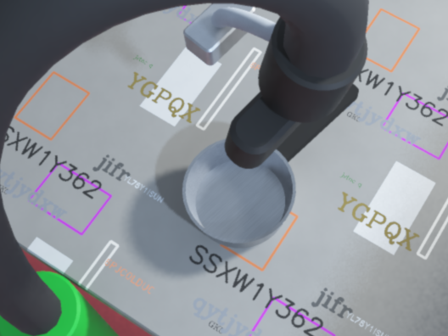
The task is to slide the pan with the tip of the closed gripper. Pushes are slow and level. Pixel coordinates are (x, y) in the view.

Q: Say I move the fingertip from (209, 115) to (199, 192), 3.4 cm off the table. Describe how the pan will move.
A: It slides, and turns counterclockwise by about 40° (seen from above).
